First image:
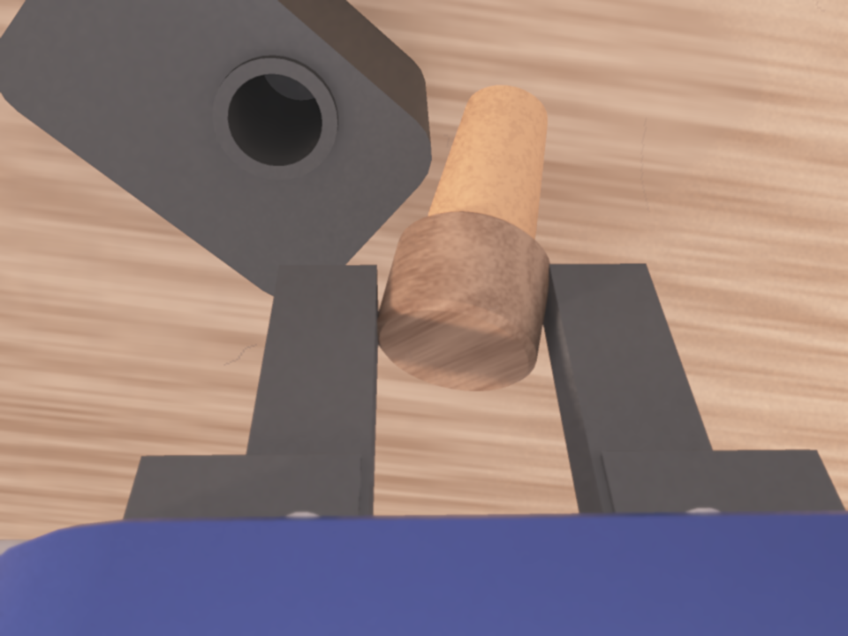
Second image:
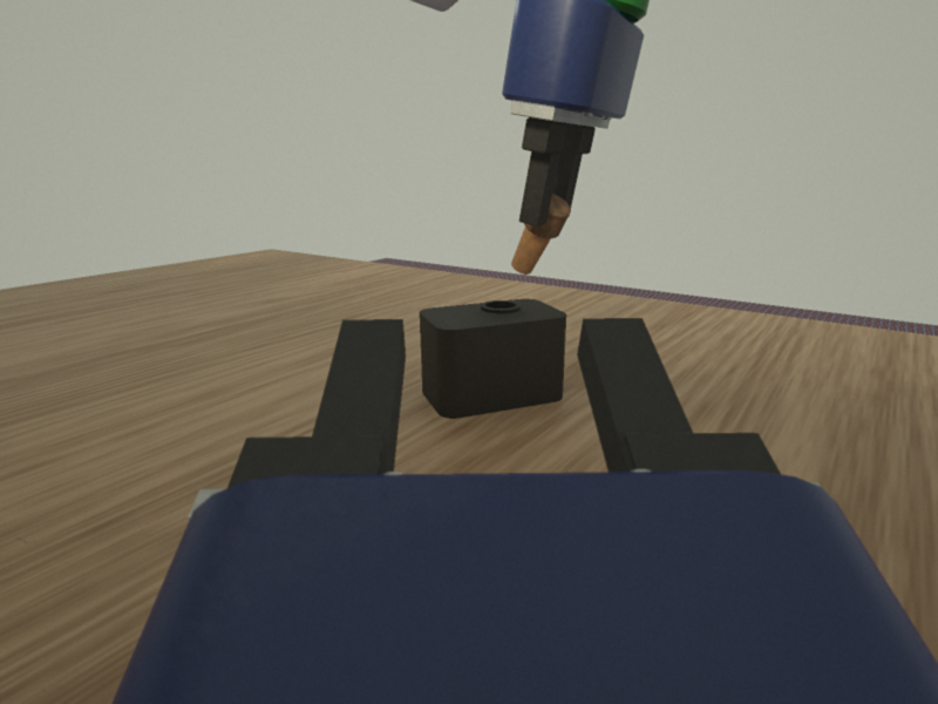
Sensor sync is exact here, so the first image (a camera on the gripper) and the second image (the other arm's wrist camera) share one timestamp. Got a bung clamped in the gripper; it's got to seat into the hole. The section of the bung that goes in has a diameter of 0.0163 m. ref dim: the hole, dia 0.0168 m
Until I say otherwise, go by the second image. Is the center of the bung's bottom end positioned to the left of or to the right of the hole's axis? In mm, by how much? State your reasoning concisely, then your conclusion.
Leading end at (521, 267), hole at (500, 304)
Gap along the axis ≈ 14.1 mm
Pushed straight in, it lands at (521, 289)
Its miss has a component of 20.1 px right
Scale that way ≈ 1.73 px/mm
Offset = 20.1 / 1.73 = 11.6 mm
Answer: 11.6 mm right
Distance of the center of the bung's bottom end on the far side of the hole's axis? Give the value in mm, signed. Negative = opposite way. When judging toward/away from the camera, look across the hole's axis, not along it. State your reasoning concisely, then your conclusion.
The second image: leading end at (521, 267), hole at (500, 304)
The first image: leading end at (506, 116), hole at (275, 121)
Let g be the gap along the axis, d the offset away from the second image's camera, and s the offset to the right in the second image
s ≈ 11.6 mm
In the second image it looks 22.8 mm out along the axis: 0.97 g + 0.24 d = 22.8
In the first image it looks -16.0 mm out along the axis: 0.31 g - 0.72 d + 0.62 s = -16.0
Solving: g = 14.0 mm, d = 38.3 mm
Answer: 38.3
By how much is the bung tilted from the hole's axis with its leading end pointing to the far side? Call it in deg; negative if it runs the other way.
25
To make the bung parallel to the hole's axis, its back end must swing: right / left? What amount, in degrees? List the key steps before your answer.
Leading end at (521, 267)
30 mm back along its center line: (541, 226)
If it were straight, that would be at (522, 216)
The difference has a component of 18.1 px right
At about 1.74 px/mm, that's 18.1 / 1.74 = 10.4 mm
Its back end leans asin(10.4 / 30) = 20° that way, so its leading end points left
Answer: 20 degrees left
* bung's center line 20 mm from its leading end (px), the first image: (485, 210)
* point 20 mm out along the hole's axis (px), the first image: (260, 157)
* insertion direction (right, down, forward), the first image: [-0.02, -0.48, 0.88]
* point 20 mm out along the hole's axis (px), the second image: (501, 268)
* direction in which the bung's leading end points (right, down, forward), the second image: [-0.31, 0.67, 0.67]
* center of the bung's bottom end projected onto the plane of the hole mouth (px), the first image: (498, 94)
